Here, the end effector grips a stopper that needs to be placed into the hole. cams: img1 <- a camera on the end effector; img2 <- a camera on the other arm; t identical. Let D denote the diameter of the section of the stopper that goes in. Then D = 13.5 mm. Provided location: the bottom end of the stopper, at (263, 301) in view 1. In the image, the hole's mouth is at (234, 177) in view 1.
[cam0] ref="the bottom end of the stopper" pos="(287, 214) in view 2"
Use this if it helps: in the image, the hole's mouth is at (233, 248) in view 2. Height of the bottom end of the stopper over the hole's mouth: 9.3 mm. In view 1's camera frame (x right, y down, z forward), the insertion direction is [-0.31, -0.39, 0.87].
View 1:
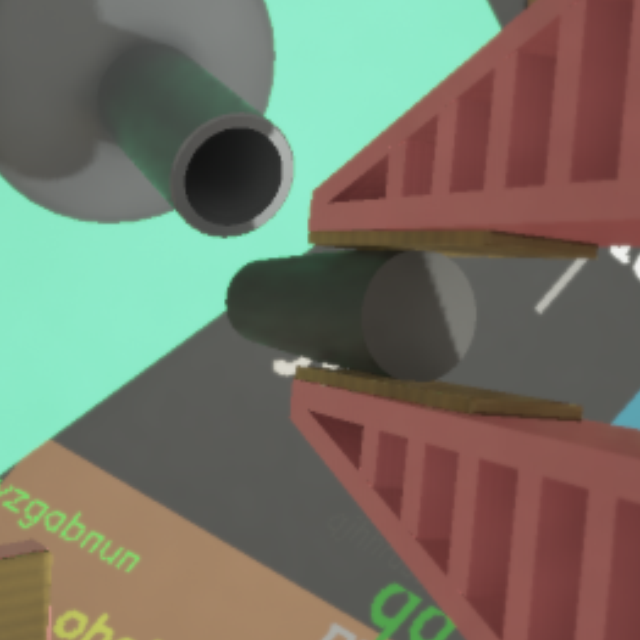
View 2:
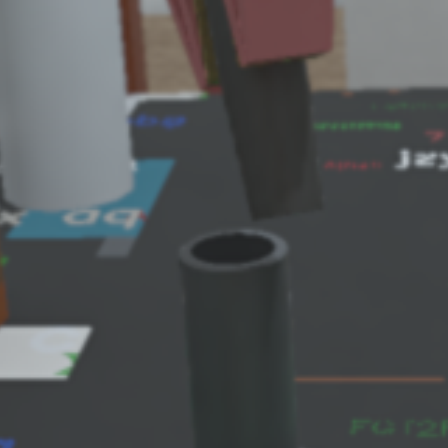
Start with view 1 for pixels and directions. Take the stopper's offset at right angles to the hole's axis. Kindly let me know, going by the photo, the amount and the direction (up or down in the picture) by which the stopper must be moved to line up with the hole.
Up, 14.2 mm
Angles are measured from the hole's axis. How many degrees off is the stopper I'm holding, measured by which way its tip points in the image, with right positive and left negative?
-6°
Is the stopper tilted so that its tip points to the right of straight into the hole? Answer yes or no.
no
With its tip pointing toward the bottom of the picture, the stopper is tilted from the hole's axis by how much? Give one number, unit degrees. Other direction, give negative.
21
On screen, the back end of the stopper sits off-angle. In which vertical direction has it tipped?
Up
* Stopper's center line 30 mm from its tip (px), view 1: (383, 312)
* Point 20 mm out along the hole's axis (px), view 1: (290, 231)
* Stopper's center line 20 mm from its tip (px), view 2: (265, 85)
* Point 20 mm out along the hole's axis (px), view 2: (225, 130)
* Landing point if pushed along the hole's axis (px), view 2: (290, 271)
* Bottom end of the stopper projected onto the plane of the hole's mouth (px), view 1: (239, 273)
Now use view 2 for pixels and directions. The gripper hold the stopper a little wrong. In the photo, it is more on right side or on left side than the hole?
Right side
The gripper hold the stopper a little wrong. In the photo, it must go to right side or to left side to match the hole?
Left side
